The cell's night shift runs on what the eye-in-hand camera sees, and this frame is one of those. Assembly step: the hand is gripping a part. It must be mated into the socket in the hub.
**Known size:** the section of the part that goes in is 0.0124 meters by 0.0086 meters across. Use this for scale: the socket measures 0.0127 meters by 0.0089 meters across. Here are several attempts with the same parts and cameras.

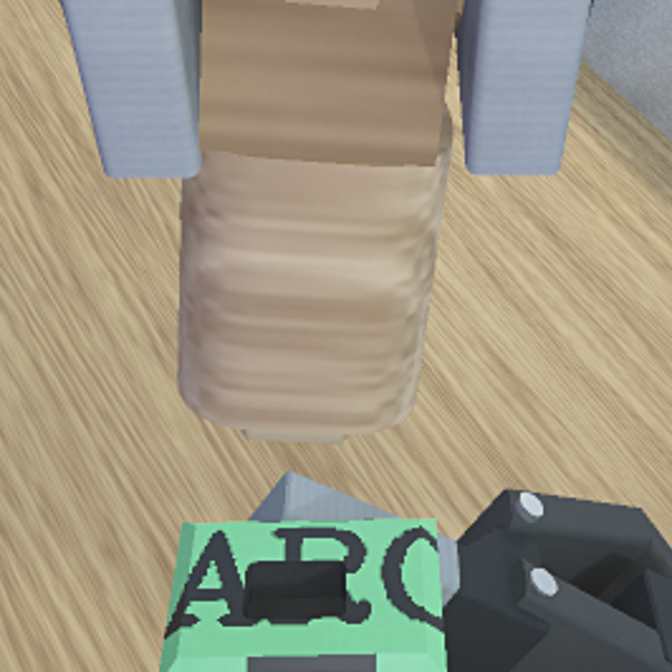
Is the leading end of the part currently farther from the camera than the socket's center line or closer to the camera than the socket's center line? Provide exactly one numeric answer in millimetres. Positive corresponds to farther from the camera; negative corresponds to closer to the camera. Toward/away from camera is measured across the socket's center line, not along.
6.4
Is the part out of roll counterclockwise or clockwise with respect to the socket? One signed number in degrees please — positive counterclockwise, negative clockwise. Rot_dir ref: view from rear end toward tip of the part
0.0
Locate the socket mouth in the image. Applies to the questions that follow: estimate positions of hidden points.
(295, 588)
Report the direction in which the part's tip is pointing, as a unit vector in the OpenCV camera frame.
[-0.11, 0.87, 0.48]
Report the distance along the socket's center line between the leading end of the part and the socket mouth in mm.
22.1 mm

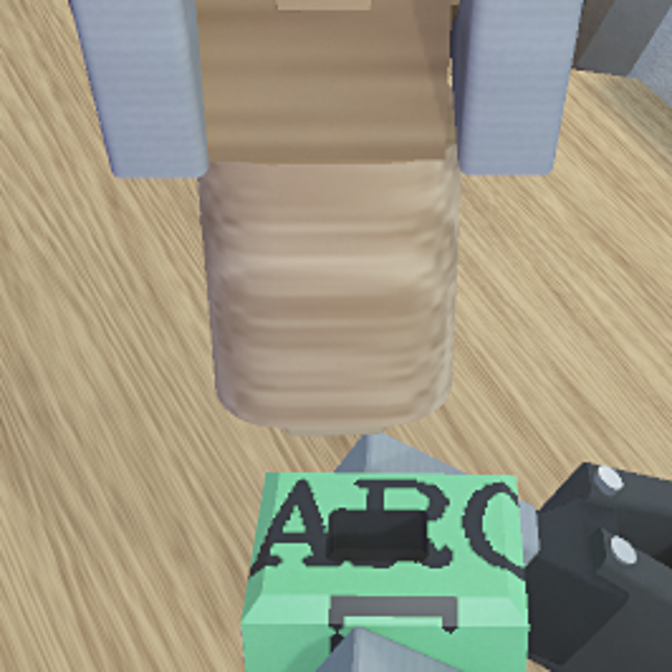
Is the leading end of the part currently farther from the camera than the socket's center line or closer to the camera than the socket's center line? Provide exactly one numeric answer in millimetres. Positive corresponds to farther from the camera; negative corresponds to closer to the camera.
3.2
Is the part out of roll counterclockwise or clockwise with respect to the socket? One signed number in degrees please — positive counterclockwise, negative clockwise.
3.1
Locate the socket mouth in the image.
(377, 534)
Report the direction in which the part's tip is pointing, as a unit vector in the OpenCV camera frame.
[-0.02, 0.86, 0.51]
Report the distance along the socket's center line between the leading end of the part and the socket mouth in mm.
17.3 mm
